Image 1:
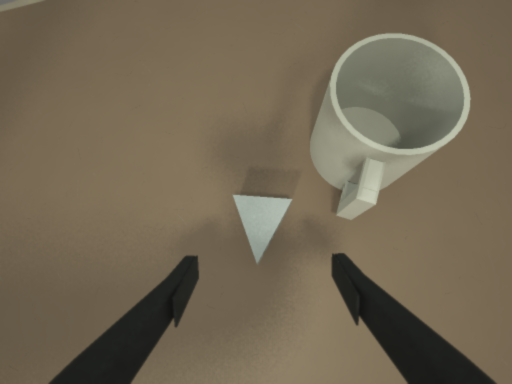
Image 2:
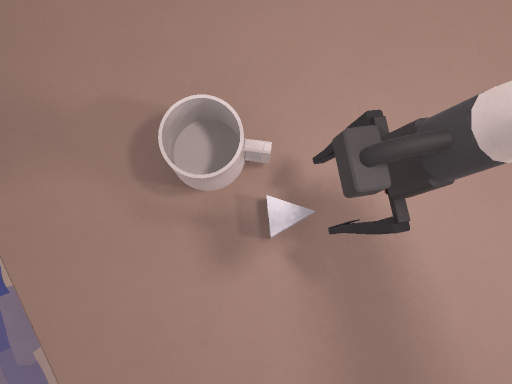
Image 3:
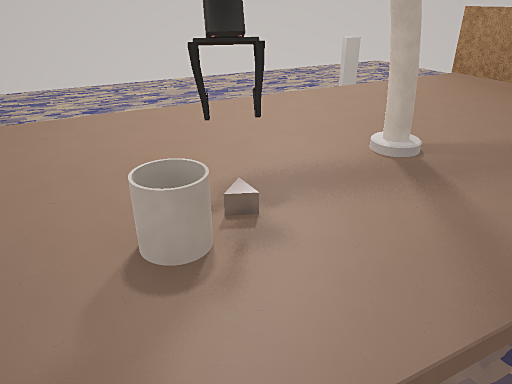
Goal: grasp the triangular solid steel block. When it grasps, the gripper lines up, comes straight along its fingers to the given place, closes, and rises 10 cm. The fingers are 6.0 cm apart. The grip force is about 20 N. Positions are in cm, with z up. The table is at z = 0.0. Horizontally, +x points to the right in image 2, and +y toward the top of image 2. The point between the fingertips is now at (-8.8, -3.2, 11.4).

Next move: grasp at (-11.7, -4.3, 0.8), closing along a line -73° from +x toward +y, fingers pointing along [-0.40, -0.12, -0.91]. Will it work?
Yes
